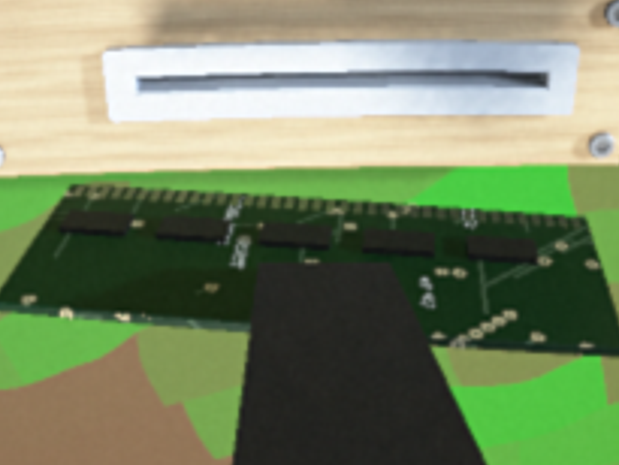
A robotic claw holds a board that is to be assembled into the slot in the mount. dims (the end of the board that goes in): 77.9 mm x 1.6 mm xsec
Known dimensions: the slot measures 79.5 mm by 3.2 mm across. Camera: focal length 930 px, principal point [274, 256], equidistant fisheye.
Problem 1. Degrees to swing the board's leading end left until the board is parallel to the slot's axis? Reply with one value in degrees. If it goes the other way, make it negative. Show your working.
Leading end at [324, 202]
10 mm back along its center line: [318, 236]
If it were straight, that would be at [327, 238]
The difference has a component of 8.8 px left
At about 7.23 px/mm, that's 8.8 / 7.23 = 1.2 mm
Its tail end leans asin(1.2 / 10) = 7° that way, so its leading end points right
So: 7
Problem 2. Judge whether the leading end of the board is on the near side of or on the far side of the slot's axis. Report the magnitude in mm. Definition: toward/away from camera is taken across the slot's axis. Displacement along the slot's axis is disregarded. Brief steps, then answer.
Leading end at [324, 202], slot at [344, 80]
Gap along the axis ≈ 44.4 mm
Pushed straight in, it lands at [313, 87]
Its miss has a component of 3.0 px to the far side
Scale that way ≈ 4.86 px/mm
Offset = 3.0 / 4.86 = 0.6 mm
So: 0.6 mm to the far side
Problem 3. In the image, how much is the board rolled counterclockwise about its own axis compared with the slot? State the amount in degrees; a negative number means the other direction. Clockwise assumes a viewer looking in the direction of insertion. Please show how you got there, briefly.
Across its leading end, its midline runs from [82, 188] to [573, 219]
Matched to the slot, that would run from [83, 193] to [574, 214]
So it's rolled about 1° clockwise
So: -1
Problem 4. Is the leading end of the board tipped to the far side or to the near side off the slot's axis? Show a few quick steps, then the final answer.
If it were straight, the board would be seen about 30° from end-on
It's seen about 28° from end-on
Its tail end leans 30 - 28 = 2° to the near side, so its leading end points to the far side
So: far side
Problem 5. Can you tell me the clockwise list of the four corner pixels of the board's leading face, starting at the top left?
[82, 184], [574, 215], [573, 224], [83, 193]
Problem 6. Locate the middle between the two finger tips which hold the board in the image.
[323, 293]
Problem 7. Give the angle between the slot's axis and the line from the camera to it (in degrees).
22
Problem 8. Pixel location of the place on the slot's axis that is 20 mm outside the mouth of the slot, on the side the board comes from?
[352, 124]
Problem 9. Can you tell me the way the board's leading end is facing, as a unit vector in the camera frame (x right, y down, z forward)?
[0.13, -0.51, 0.85]
